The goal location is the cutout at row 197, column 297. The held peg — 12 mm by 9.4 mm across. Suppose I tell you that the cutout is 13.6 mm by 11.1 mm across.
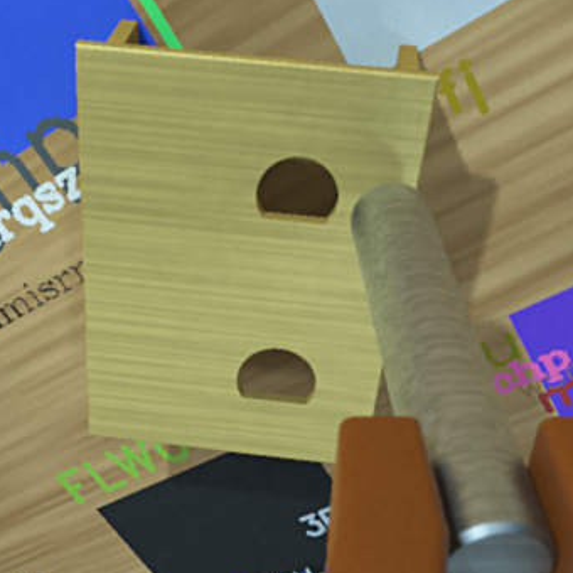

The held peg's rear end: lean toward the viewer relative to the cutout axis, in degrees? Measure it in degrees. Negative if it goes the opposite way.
-1
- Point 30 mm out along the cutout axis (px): [284, 285]
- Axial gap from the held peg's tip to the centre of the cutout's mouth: 11.6 mm
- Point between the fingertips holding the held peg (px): [468, 478]
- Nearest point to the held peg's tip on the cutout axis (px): [292, 228]

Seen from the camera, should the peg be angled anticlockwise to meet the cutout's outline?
No

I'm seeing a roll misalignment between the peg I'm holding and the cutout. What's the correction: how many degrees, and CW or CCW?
3° CW
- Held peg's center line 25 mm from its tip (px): [414, 301]
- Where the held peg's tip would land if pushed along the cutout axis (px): [388, 187]
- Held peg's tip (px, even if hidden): [388, 217]

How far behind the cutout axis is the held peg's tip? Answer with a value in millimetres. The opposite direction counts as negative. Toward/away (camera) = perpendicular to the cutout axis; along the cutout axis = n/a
-2.2
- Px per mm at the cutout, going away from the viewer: 5.8
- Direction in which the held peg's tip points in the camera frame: [0.00, -0.66, 0.75]

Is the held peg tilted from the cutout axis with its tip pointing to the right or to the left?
Left

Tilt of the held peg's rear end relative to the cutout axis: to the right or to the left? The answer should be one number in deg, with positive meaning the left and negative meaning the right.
-7

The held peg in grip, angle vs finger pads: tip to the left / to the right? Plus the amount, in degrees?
0°
